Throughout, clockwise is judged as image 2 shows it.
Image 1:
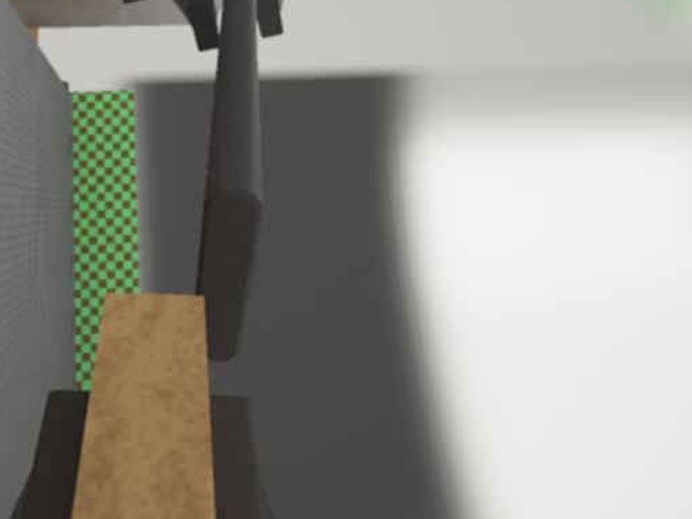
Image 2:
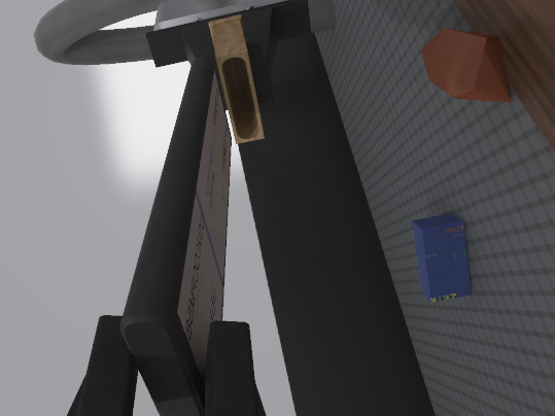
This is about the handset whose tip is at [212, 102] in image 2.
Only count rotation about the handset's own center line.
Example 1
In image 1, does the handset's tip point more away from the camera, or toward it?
toward
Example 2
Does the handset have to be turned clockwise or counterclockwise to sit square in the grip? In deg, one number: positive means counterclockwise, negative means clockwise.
-16.8
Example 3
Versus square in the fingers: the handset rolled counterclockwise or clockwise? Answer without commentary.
counterclockwise
